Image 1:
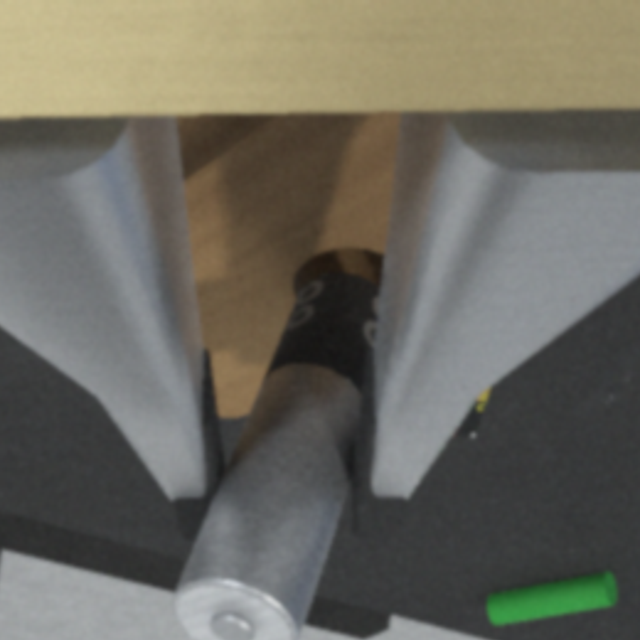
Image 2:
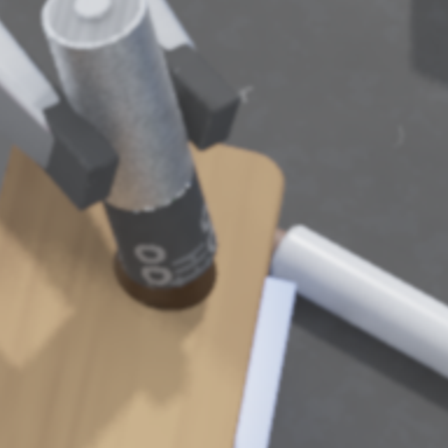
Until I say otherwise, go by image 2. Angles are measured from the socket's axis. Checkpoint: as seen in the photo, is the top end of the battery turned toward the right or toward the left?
left
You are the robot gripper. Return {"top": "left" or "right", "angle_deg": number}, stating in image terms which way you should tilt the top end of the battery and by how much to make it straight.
{"top": "right", "angle_deg": 20}
